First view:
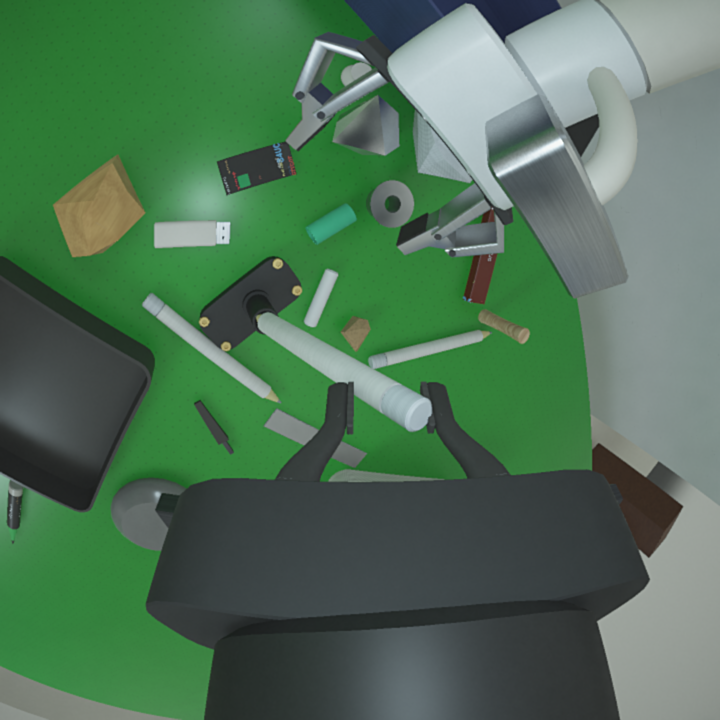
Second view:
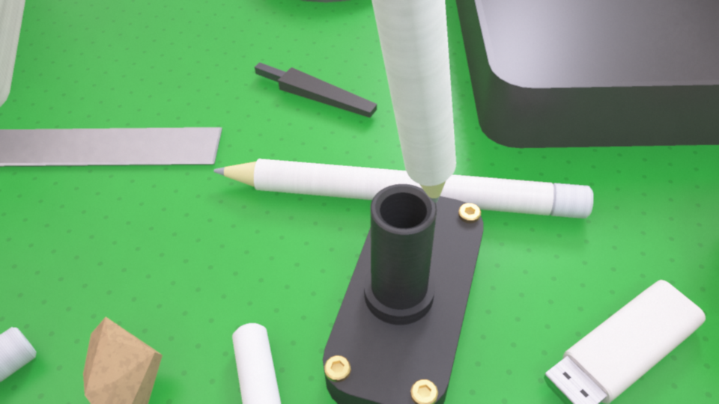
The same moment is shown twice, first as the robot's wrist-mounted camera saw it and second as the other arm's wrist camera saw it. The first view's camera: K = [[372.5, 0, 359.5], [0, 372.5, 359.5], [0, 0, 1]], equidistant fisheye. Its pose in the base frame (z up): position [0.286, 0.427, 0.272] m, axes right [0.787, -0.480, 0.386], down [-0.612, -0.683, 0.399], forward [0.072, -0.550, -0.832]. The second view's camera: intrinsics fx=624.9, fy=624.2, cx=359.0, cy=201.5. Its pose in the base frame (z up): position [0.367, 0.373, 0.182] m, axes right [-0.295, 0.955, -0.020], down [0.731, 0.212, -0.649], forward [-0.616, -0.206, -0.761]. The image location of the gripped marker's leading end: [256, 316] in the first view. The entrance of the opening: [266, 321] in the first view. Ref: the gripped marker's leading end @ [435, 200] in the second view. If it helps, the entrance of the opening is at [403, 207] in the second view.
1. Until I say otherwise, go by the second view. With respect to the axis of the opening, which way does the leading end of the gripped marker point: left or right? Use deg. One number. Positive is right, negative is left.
7

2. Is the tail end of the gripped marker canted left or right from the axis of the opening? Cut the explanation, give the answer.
Left

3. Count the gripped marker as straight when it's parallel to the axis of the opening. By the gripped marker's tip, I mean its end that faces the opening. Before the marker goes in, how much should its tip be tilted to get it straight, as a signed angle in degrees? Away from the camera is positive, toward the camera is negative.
-11°

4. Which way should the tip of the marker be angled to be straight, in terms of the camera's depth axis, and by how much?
Toward the camera, 11°

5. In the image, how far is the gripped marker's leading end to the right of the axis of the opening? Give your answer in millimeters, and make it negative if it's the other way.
7.5

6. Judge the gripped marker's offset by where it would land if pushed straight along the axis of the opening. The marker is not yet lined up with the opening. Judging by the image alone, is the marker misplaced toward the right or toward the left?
Toward the right
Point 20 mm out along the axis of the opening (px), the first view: [272, 333]
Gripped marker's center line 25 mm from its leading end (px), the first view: [273, 326]
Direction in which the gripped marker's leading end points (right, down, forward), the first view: [-0.59, -0.32, 0.74]
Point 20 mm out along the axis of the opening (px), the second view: [406, 148]
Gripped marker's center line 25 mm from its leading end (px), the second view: [427, 140]
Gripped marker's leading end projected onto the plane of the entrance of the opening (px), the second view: [434, 207]
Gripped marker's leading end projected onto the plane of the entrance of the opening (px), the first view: [256, 314]

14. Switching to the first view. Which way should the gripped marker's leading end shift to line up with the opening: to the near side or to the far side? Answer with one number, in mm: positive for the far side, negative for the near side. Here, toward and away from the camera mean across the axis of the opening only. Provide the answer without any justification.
6.6

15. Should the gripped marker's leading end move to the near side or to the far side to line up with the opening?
Far side
